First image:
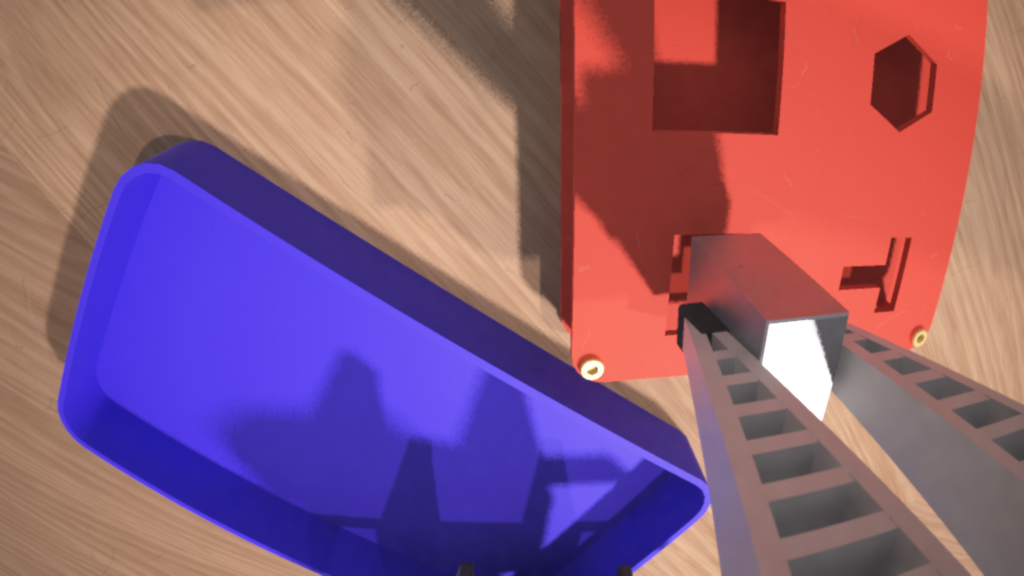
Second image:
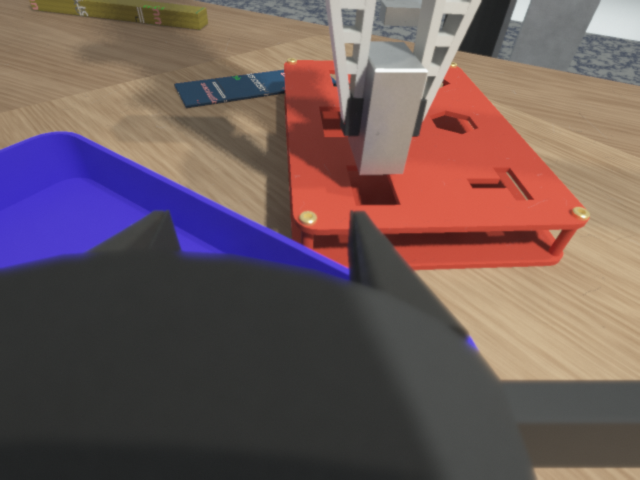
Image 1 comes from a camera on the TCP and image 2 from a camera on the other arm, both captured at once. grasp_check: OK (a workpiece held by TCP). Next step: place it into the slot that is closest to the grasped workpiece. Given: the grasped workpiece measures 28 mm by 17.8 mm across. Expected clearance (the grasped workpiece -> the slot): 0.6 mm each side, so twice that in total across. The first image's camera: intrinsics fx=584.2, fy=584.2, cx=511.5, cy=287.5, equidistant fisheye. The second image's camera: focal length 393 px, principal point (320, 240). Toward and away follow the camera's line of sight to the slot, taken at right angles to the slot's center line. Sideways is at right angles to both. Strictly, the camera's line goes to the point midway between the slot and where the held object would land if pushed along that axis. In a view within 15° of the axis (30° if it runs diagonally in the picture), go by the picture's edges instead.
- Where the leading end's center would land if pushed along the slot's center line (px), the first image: (705, 269)
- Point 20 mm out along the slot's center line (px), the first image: (731, 322)
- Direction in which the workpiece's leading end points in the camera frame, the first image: [-0.05, -0.43, 0.90]
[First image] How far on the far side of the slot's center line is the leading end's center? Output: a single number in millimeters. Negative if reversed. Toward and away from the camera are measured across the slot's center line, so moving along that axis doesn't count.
-3.6
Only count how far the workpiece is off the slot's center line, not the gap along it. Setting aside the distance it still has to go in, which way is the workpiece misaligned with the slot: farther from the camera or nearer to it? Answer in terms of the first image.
Nearer
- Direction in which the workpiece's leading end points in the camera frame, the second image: [-0.05, 0.72, 0.69]
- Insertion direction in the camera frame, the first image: [-0.05, -0.43, 0.90]
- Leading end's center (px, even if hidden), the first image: (720, 287)
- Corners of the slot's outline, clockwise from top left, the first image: (674, 235), (742, 233), (728, 331), (664, 335)
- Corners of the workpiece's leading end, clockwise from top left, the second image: (348, 140), (385, 139), (401, 174), (360, 175)
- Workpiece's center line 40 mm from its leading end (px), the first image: (793, 379)
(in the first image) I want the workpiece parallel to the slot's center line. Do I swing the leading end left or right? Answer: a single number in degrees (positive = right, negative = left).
0
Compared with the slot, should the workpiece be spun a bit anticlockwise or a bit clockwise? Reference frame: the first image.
clockwise
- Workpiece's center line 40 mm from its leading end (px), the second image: (390, 58)
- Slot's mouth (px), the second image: (372, 184)
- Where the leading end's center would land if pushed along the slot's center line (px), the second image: (370, 177)
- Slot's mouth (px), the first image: (703, 285)
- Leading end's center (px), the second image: (373, 156)
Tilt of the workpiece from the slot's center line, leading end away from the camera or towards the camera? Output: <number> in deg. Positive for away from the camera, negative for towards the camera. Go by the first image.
0
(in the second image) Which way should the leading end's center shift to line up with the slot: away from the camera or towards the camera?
Towards
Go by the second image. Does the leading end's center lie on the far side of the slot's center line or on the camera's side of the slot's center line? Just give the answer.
Far side
